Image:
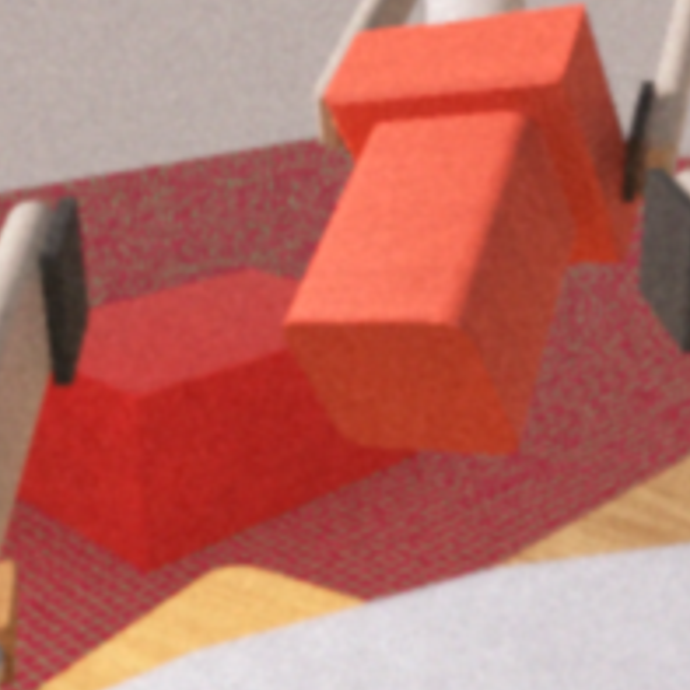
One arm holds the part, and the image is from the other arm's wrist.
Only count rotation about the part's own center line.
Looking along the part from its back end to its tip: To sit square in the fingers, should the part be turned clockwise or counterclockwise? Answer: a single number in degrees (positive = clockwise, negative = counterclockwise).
-17
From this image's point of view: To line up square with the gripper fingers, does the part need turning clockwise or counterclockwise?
clockwise
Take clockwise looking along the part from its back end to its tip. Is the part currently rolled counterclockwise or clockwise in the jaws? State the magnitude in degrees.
clockwise, 17 degrees
